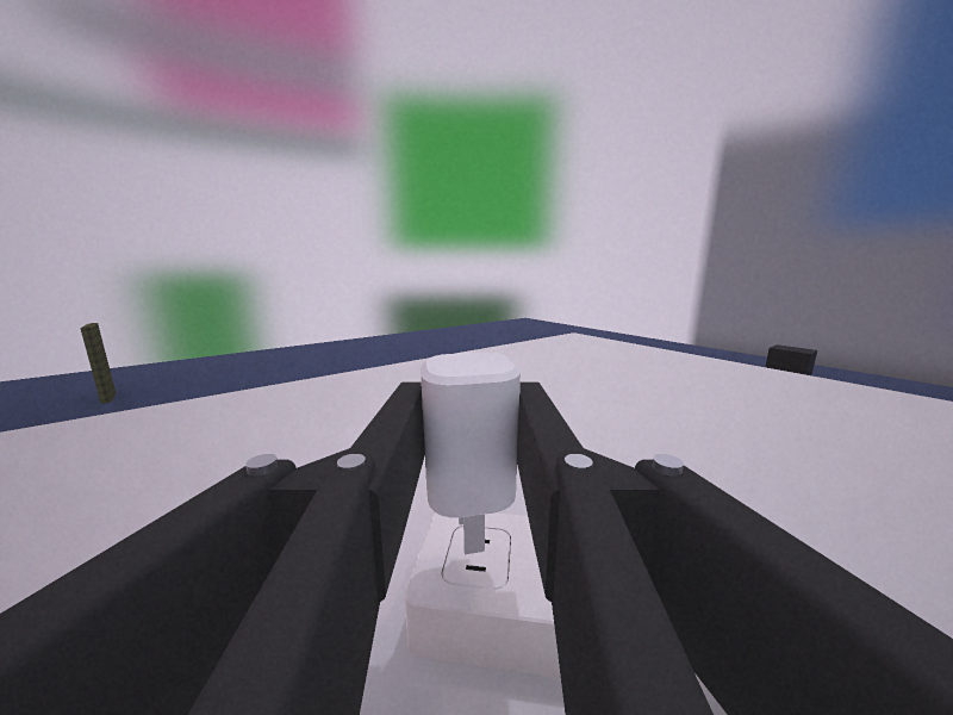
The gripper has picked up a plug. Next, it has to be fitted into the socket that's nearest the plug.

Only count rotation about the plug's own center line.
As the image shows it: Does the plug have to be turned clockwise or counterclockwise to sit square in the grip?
Clockwise

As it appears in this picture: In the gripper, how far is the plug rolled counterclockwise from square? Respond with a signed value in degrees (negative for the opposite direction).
+10

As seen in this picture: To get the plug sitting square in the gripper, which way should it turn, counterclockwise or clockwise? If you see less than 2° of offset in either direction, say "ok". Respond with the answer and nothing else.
Clockwise

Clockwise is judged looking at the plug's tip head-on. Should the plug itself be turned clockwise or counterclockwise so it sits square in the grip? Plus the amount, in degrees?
10° counterclockwise
